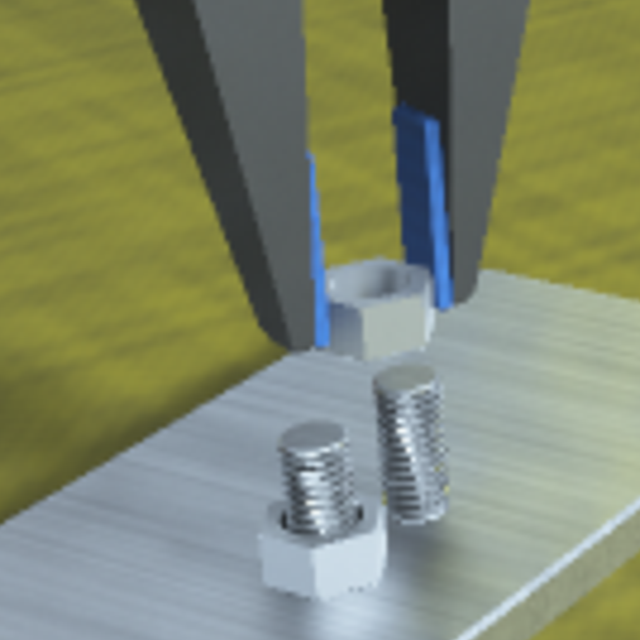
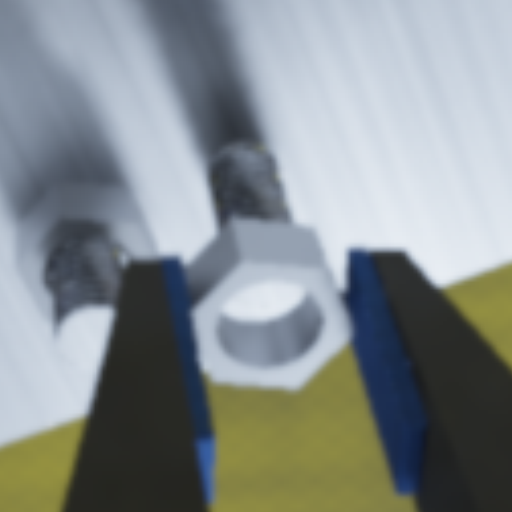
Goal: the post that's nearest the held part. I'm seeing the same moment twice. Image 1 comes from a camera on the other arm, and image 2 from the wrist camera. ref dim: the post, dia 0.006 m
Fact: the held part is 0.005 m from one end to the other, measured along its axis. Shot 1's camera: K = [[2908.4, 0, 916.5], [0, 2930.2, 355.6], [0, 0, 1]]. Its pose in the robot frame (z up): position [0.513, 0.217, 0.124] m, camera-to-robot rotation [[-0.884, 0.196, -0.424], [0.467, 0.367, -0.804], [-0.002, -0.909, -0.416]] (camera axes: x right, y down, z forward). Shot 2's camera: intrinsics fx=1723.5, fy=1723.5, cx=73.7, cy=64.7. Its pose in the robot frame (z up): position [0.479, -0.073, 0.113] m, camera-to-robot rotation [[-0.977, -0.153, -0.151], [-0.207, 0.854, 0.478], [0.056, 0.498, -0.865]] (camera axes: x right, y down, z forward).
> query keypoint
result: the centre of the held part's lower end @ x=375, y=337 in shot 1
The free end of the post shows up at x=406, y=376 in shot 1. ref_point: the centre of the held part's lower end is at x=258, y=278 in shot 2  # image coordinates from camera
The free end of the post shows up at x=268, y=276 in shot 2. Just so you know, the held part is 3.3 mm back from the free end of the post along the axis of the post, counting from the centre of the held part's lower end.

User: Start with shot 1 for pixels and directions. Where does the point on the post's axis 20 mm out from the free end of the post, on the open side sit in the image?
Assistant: x=388, y=159

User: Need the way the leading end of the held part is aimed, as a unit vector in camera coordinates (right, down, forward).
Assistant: [0.00, 0.91, 0.42]

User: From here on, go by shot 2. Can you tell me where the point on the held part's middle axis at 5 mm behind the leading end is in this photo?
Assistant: x=269, y=325

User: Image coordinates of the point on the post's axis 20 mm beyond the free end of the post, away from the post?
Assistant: x=321, y=481

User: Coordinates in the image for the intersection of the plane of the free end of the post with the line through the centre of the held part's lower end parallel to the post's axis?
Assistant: x=251, y=248

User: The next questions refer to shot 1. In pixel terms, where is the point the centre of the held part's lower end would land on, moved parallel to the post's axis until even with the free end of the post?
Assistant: x=378, y=372

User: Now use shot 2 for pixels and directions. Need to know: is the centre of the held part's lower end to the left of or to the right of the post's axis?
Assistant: Left

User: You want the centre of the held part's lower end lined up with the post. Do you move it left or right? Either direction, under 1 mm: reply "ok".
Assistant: ok

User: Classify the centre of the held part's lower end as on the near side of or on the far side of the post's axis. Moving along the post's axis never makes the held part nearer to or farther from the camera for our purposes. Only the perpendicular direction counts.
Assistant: Near side
